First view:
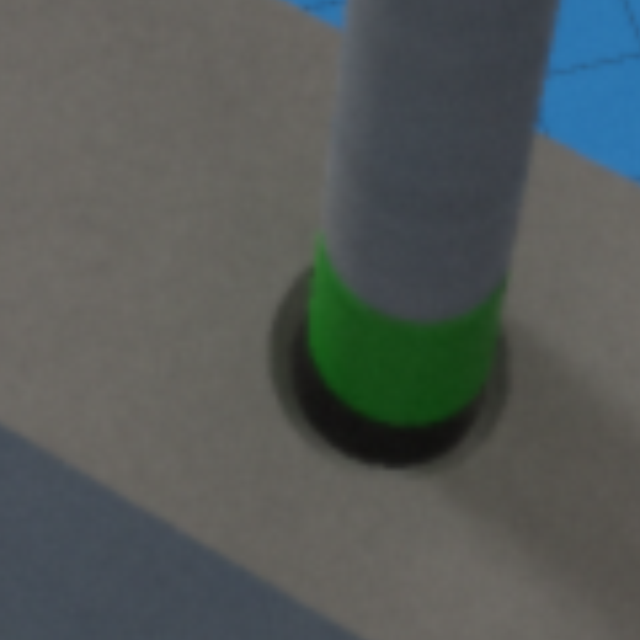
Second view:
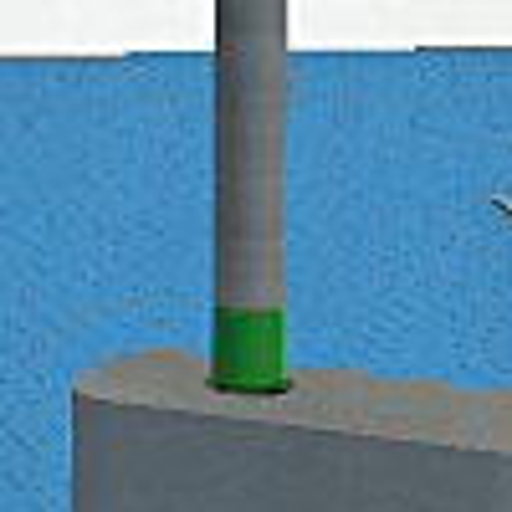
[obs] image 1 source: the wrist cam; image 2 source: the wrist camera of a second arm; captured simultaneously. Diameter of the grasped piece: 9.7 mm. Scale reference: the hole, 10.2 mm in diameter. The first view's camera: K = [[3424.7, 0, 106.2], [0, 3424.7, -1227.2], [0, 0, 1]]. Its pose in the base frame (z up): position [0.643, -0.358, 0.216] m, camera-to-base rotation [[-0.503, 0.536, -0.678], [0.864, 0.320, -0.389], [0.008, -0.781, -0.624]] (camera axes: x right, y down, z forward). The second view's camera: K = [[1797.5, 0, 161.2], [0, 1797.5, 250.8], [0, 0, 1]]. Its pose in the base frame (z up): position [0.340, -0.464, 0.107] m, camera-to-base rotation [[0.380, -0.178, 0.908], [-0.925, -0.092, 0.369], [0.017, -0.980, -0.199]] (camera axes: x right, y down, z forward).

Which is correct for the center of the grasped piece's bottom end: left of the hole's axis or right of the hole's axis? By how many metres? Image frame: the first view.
Right, 0.0004 m

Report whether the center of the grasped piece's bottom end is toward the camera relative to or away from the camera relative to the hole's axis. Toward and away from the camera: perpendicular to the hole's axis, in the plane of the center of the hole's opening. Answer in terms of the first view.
Away

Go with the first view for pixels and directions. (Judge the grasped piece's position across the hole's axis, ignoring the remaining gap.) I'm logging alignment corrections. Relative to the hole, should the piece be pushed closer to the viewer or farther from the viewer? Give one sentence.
It should be pushed closer to the viewer.
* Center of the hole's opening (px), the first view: [389, 358]
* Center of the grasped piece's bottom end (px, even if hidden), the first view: [400, 341]
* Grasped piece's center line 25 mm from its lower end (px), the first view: [440, 78]
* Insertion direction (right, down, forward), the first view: [-0.01, 0.78, 0.62]
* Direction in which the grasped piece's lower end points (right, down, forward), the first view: [-0.02, 0.78, 0.62]
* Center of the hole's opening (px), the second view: [249, 383]
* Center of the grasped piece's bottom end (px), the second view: [246, 384]
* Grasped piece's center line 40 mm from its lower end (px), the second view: [250, 84]
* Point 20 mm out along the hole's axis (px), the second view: [254, 237]
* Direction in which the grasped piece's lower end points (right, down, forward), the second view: [0.00, 0.98, 0.20]
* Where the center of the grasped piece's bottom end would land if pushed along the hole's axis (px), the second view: [246, 385]
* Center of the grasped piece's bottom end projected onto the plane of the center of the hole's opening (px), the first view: [399, 343]
